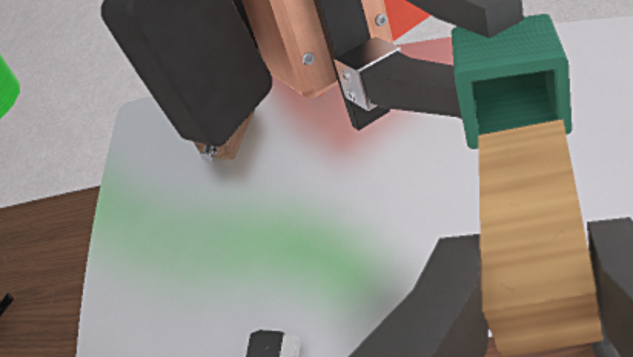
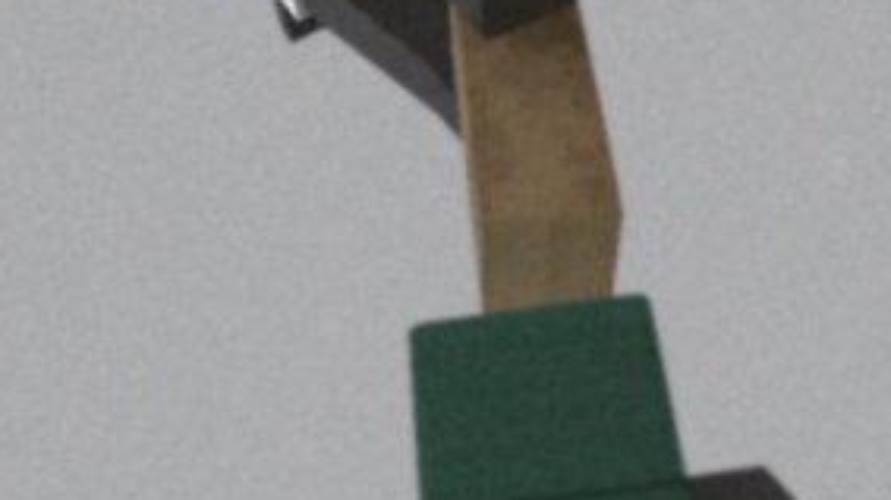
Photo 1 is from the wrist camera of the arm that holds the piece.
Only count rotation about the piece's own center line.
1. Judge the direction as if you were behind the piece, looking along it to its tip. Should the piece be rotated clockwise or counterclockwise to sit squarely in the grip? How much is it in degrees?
Clockwise, 6 degrees
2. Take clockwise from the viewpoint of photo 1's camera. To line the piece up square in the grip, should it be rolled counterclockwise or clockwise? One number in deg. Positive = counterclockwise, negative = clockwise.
-6
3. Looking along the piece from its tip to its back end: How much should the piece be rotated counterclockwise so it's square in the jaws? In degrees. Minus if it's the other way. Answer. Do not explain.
6
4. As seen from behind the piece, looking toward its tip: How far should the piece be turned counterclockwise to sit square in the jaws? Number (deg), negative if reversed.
-6
